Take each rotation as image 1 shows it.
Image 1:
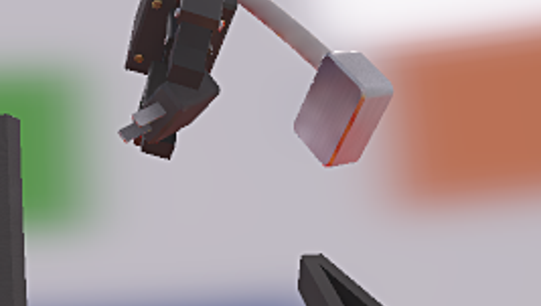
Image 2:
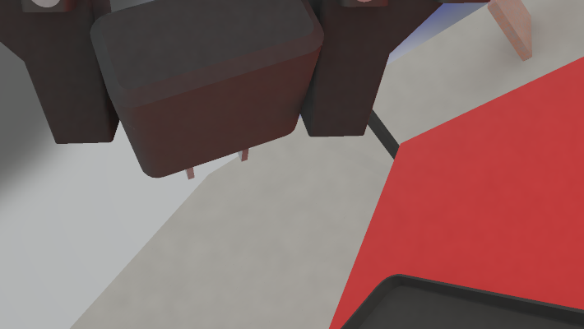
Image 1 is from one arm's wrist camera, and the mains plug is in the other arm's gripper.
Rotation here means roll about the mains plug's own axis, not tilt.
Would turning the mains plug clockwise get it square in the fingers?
No

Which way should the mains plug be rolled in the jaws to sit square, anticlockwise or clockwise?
Anticlockwise
